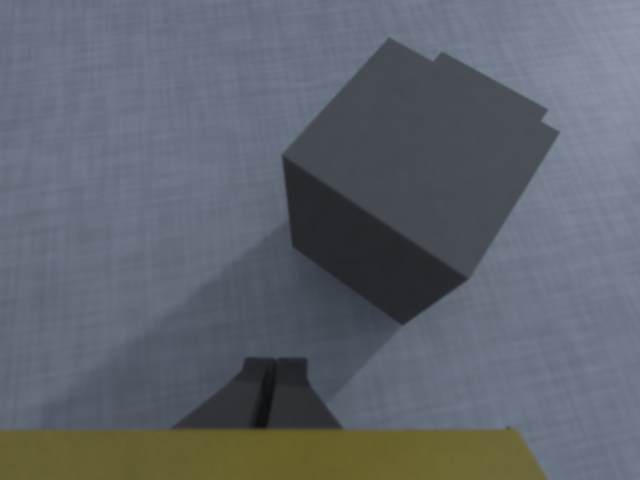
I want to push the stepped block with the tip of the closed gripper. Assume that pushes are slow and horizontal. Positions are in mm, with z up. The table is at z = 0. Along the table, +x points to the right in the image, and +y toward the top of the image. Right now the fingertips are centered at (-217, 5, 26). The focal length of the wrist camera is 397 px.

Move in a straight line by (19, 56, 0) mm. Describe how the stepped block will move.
It slides, and turns clockwise by about 10° (seen from above).

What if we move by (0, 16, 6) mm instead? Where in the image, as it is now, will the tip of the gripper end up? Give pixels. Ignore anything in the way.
(277, 310)
